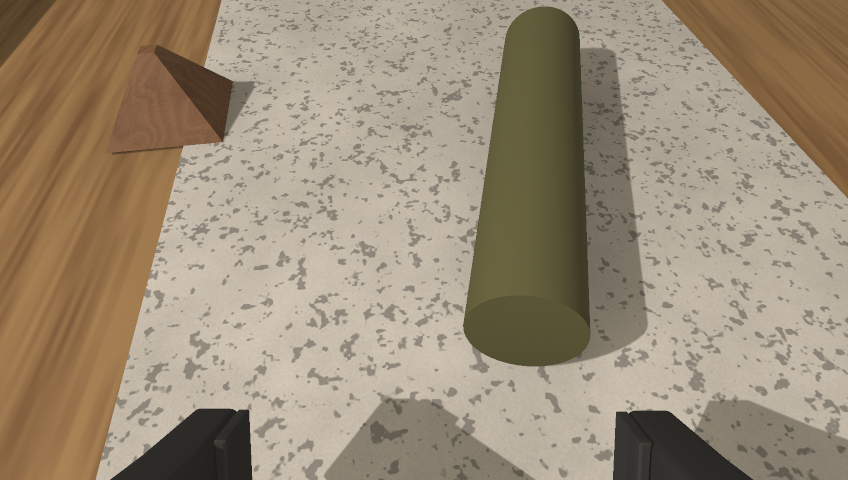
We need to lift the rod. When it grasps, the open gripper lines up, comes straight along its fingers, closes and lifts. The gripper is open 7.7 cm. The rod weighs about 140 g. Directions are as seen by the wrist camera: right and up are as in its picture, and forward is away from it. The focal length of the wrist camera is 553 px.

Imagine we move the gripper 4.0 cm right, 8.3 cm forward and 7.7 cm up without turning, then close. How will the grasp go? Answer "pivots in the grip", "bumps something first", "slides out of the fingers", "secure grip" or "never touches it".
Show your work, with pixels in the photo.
Open fingertips: (432, 154) and (645, 154)
Their height above the table: 2.1 cm
Way in: clear.
The fingers overlap it by 3.3 cm from their tips.
Width at the pads: 3.5 cm
Once gripped, the pads press on it about 10° from head-on.
Weight: about 140 g
Center of mass: (535, 150)
The pads can hold that.
Answer: secure grip

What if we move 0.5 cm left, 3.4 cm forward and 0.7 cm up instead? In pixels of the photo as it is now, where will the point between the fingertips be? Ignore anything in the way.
(413, 381)

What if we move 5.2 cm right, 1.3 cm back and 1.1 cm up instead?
(710, 423)

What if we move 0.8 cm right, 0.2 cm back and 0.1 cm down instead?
(470, 464)
